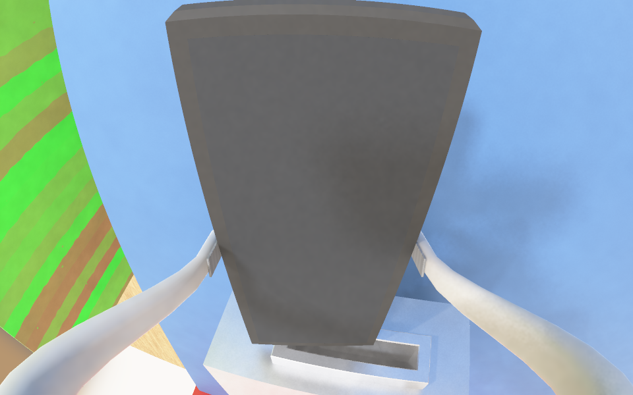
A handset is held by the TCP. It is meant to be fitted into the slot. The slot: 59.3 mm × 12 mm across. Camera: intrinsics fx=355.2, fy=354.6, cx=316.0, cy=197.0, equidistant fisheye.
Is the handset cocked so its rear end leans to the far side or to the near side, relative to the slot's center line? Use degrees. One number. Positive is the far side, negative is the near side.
-1
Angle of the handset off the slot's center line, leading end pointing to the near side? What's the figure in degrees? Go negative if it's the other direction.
-1
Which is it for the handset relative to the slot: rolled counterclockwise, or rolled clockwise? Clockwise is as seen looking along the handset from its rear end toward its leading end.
Counterclockwise
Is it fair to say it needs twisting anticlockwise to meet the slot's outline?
No
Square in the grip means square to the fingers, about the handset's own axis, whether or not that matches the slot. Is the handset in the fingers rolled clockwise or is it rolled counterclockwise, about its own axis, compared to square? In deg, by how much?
0 deg
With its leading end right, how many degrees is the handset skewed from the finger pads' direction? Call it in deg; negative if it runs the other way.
-1
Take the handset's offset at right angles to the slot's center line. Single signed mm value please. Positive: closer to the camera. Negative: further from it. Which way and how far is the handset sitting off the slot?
-2
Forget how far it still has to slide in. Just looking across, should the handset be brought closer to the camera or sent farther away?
closer
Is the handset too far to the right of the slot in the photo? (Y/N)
N
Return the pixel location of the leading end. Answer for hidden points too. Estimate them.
(312, 339)
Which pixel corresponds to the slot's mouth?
(354, 348)
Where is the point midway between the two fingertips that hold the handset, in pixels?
(316, 235)
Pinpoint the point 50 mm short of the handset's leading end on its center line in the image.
(314, 284)
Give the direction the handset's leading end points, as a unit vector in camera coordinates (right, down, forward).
[-0.02, 0.70, 0.71]
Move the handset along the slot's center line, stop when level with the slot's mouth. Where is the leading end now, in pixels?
(312, 340)
